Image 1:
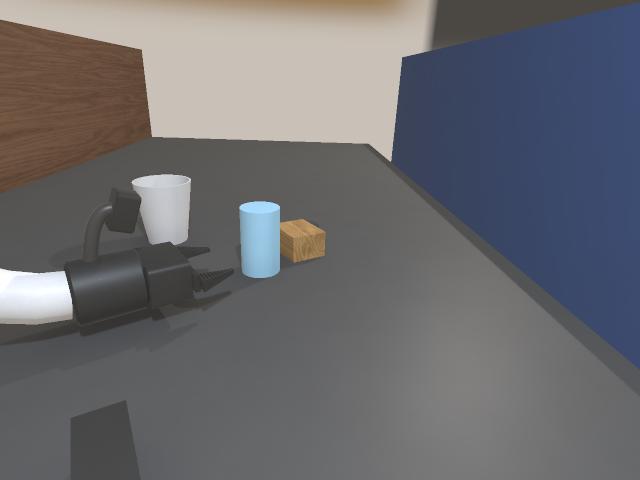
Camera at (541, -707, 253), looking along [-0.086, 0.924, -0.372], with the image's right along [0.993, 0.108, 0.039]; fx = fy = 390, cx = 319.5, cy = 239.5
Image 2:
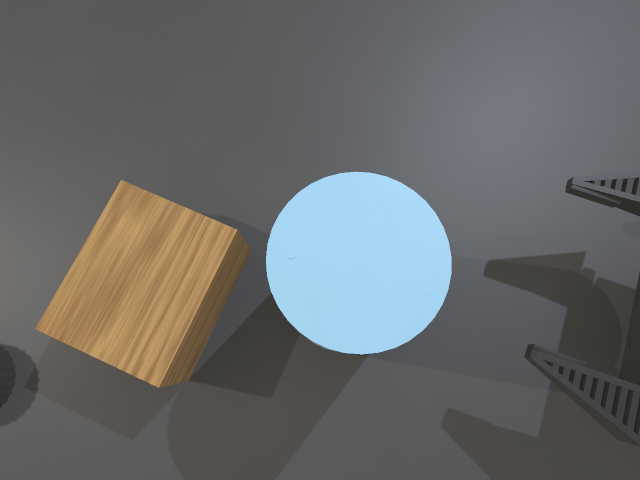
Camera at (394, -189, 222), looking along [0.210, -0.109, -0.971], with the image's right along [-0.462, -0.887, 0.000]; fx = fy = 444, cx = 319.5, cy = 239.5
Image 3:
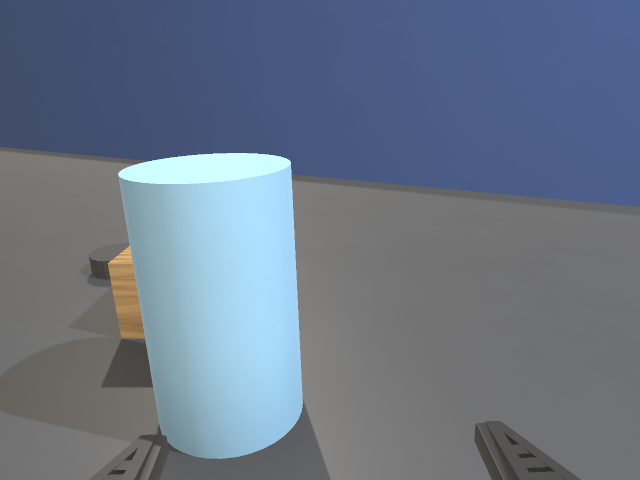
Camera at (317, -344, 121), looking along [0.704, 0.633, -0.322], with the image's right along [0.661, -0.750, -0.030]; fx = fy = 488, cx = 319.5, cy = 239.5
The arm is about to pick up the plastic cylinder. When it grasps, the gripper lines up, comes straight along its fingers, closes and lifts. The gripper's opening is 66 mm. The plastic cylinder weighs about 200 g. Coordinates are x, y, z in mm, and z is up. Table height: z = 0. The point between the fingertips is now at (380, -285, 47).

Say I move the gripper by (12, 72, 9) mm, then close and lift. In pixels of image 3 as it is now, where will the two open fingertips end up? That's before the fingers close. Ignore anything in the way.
(75, 297) and (281, 289)

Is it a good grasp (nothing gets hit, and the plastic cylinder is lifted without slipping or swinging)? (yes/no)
no
